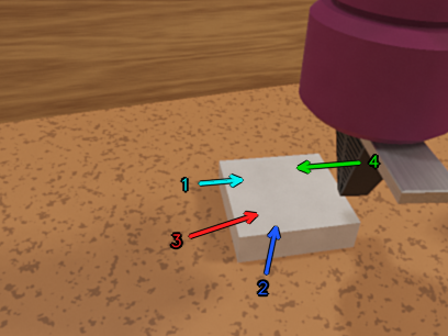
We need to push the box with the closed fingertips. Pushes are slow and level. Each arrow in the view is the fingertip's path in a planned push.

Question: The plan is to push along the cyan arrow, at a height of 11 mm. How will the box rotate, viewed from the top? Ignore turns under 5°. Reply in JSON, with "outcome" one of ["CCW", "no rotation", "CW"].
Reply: {"outcome": "CW"}
